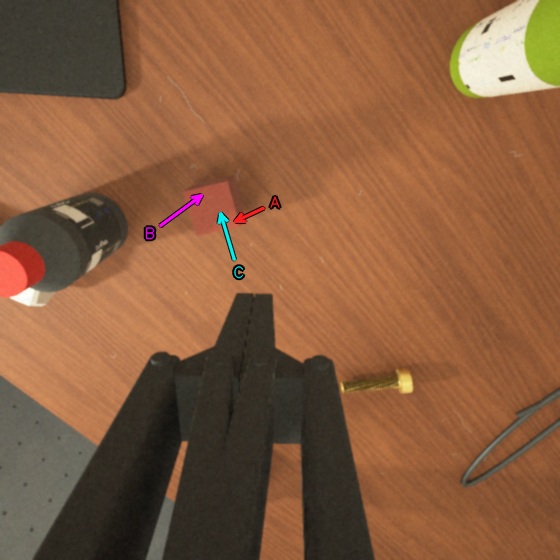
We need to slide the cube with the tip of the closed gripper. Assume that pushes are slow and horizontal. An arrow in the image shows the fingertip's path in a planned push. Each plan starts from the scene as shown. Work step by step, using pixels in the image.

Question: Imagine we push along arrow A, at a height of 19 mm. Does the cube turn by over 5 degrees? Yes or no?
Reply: Center of mass: (215, 204)
Path: (263, 208) to (236, 221)
Looking along the push, its line passes 17 mm left of the center of mass.
Pushing on the left turns it clockwise.
Answer: Yes

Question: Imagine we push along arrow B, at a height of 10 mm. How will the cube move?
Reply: Center of mass: (215, 204)
Path: (160, 225) to (201, 195)
Looking along the push, its line passes 12 mm left of the center of mass.
Pushing on the left turns it clockwise.
Answer: It slides, and turns clockwise by about 15° (seen from above).
